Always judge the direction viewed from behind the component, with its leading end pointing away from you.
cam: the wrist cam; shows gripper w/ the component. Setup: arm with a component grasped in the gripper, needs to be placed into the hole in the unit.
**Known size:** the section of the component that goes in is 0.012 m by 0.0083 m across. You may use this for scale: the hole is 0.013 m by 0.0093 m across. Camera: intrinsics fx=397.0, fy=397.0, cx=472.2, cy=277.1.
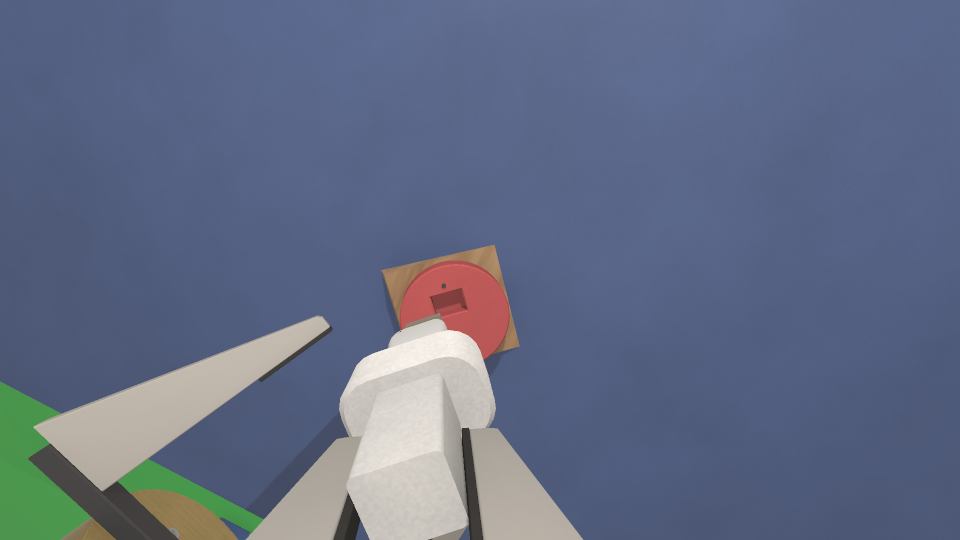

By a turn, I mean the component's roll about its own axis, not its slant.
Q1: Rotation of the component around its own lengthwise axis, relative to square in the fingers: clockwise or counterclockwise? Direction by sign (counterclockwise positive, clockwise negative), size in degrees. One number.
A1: 16
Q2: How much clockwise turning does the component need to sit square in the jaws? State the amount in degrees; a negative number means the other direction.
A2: 16
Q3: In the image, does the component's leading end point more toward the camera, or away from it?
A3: Away
